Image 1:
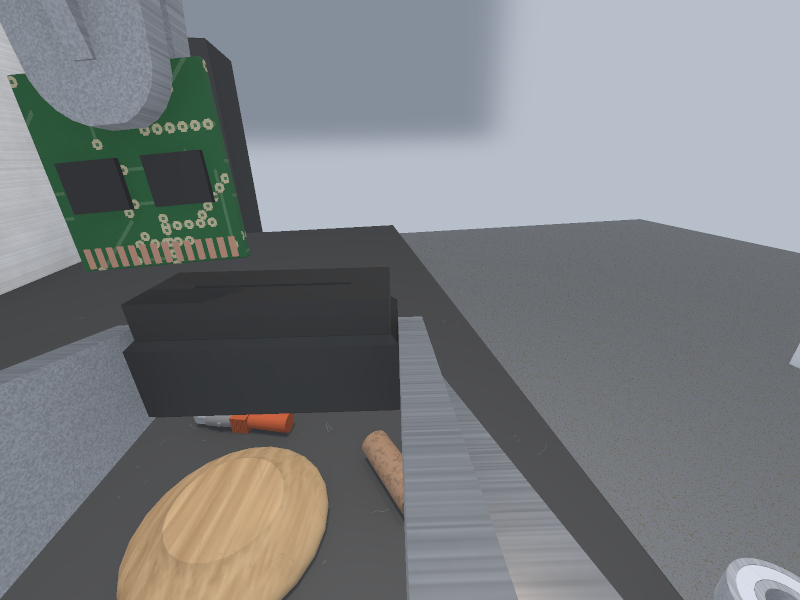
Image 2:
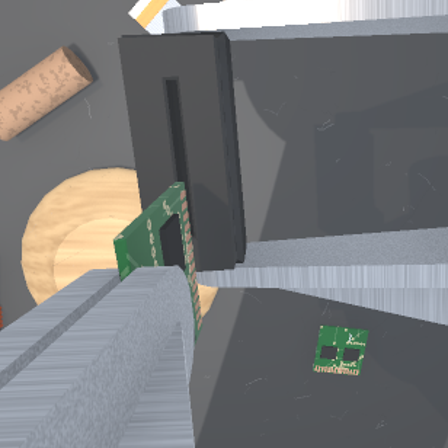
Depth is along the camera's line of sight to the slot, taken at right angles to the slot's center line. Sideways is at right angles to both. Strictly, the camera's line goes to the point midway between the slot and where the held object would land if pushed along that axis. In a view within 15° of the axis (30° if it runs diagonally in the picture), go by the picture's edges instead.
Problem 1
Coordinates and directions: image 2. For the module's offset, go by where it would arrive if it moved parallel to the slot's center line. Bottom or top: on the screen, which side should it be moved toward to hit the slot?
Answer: top
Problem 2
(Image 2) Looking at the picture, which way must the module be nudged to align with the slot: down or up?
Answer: Up
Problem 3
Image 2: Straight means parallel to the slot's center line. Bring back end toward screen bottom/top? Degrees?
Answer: Toward screen top, 4°
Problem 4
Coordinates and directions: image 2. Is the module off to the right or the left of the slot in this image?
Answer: The right
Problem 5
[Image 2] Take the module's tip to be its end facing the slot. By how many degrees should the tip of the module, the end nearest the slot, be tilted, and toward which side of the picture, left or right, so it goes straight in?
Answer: 4° to the left
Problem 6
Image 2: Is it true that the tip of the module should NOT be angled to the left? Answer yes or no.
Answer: no
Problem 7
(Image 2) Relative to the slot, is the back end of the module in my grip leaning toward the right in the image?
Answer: No
